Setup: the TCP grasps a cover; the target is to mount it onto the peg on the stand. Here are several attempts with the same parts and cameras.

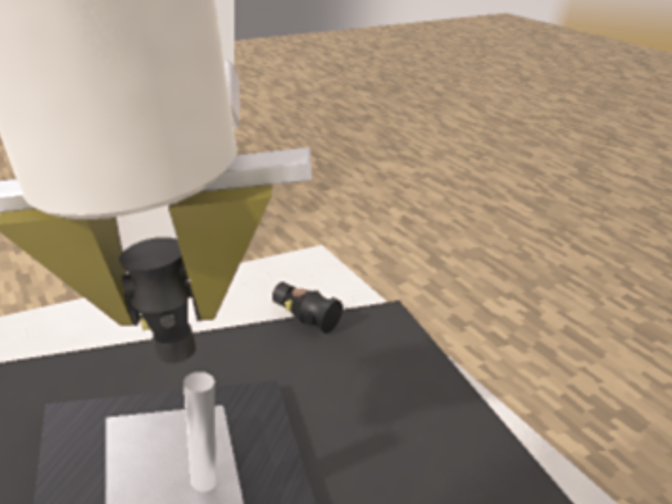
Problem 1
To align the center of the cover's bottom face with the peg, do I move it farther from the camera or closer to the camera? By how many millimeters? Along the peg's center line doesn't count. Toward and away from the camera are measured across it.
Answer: Closer, 13.5 mm
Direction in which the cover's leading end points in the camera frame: [0.14, 0.78, 0.61]
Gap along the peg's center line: 4.7 mm

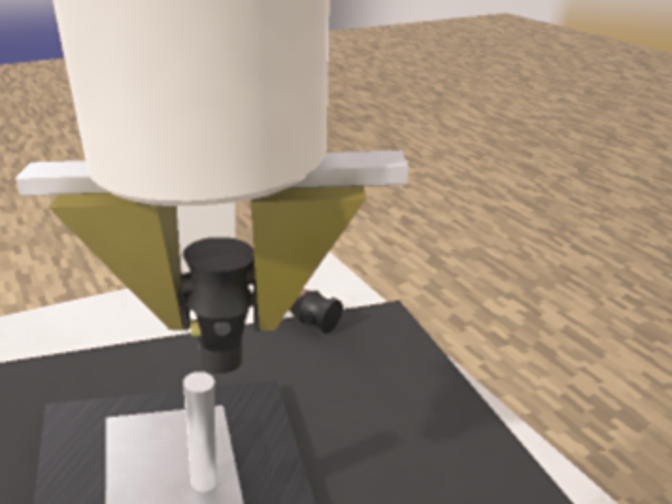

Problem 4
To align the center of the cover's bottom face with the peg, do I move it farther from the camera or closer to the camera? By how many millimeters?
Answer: Farther, 3.9 mm
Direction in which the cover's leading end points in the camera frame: [0.00, 0.79, 0.61]
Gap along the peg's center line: 12.8 mm

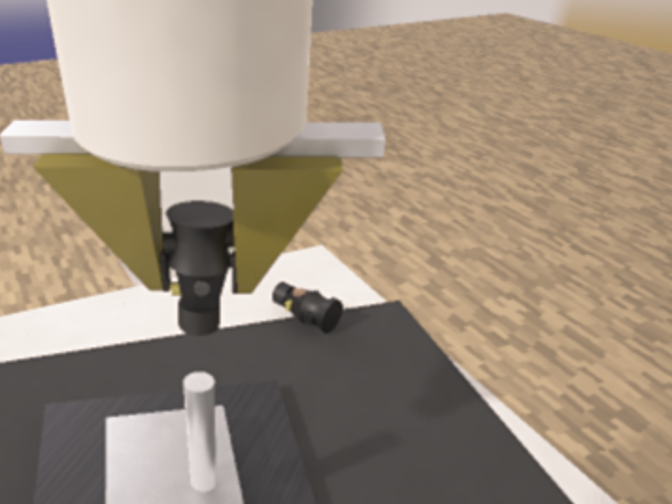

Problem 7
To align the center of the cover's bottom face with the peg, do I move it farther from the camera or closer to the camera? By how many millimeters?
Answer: Closer, 9.0 mm
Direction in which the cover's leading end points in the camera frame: [-0.04, 0.82, 0.58]
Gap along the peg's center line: 19.7 mm

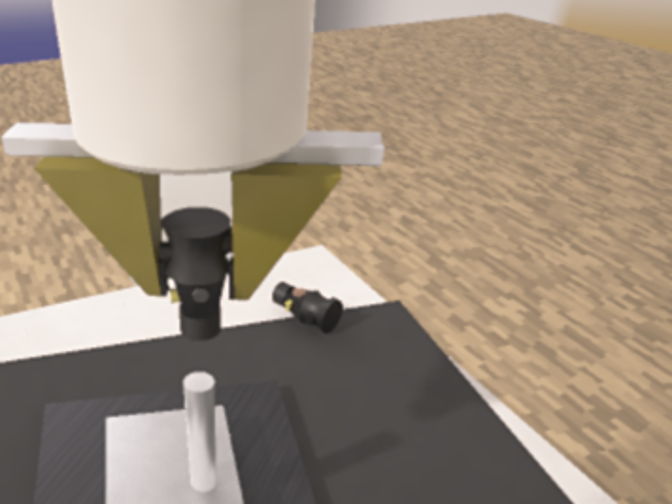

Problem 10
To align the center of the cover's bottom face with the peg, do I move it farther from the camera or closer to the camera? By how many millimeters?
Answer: Closer, 9.1 mm
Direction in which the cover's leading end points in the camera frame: [0.00, 0.78, 0.62]
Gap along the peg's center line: 17.7 mm

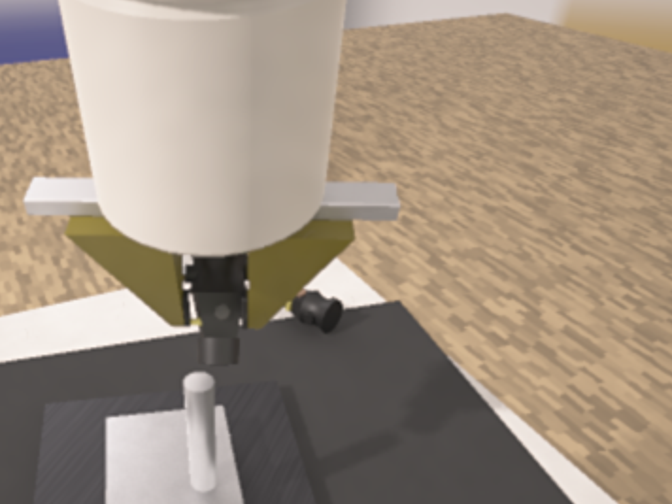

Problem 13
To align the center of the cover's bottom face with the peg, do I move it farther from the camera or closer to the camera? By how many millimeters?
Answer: Closer, 2.4 mm
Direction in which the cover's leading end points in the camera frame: [0.00, 1.00, 0.07]
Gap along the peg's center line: 6.5 mm

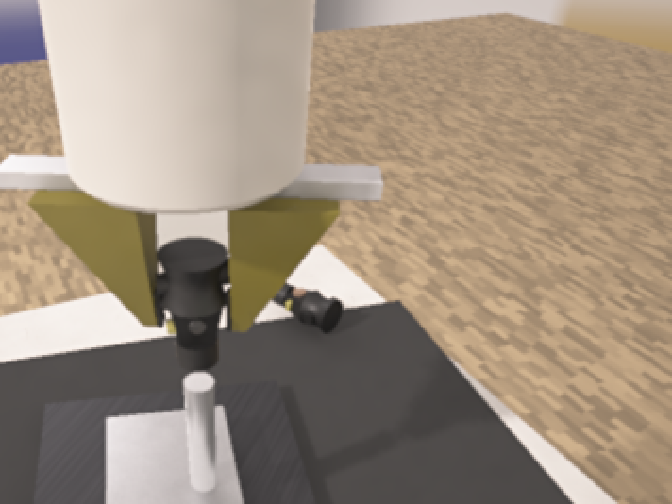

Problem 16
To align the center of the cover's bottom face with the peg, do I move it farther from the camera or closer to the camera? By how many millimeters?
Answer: 0.0 mm
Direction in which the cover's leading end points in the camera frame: [0.00, 0.78, 0.62]
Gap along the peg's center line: 11.0 mm

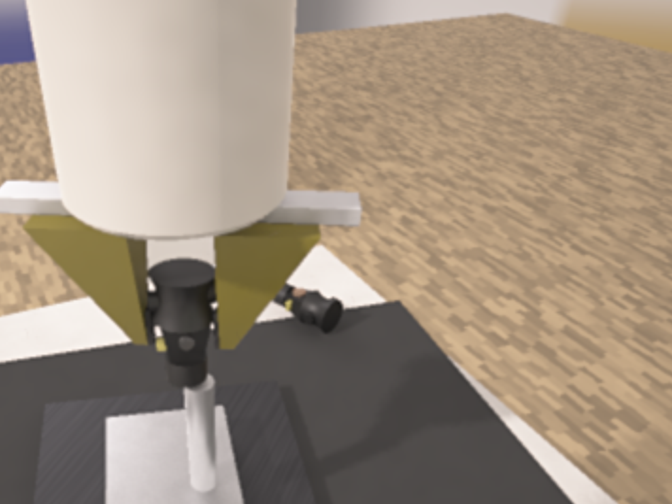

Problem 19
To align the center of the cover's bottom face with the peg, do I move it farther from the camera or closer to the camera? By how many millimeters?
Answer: Closer, 1.8 mm
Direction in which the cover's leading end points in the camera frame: [0.00, 0.83, 0.55]
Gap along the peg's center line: 1.5 mm

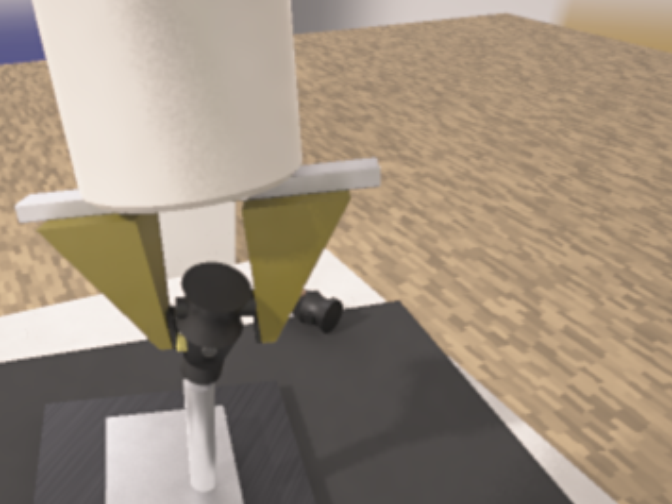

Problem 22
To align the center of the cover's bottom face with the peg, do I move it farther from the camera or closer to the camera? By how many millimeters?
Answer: Closer, 1.0 mm
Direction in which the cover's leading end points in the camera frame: [-0.16, 0.63, 0.76]
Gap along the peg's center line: 5.1 mm
